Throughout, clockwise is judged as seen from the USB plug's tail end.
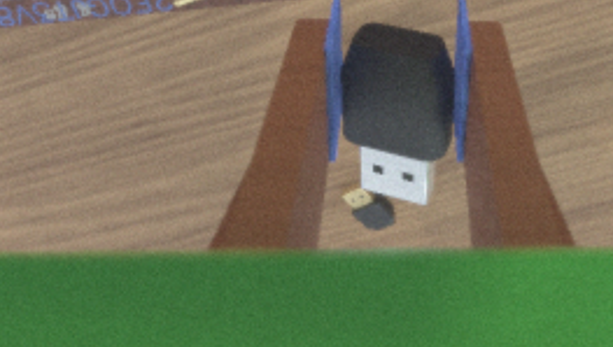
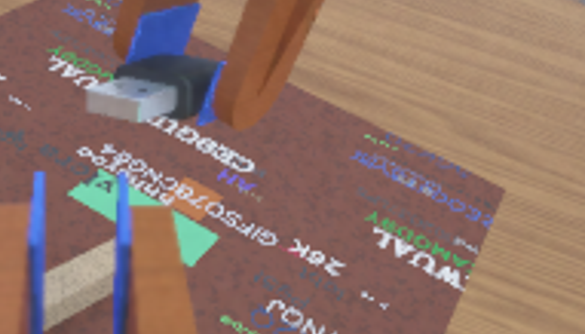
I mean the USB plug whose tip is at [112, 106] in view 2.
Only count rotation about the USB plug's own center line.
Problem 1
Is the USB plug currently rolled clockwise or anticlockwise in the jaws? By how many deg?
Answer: 19.4° clockwise

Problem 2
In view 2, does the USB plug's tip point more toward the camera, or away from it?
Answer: Toward

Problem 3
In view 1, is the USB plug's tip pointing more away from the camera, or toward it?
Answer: Away
